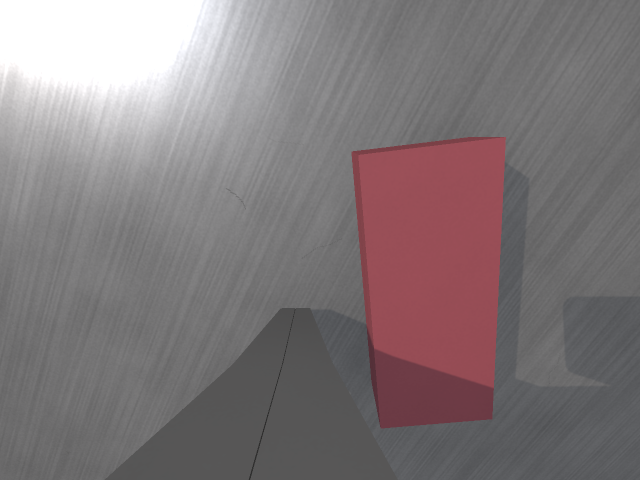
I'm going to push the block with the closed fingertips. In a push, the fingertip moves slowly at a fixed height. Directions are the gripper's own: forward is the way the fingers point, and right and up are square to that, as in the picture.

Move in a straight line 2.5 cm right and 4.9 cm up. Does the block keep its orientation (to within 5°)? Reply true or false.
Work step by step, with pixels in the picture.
The push goes from (296, 327) to (376, 175).
In the picture, it goes mostly up.
The center of mass is at (423, 287). Projected to the push's height, it's at (419, 282).
The push's line passes left of the center of mass.
Pushing up, left of the center of mass, turns it clockwise.
Answer: false

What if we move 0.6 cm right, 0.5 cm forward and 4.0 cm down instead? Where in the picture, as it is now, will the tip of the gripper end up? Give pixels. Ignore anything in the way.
(318, 410)

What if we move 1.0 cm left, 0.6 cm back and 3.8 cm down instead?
(270, 435)
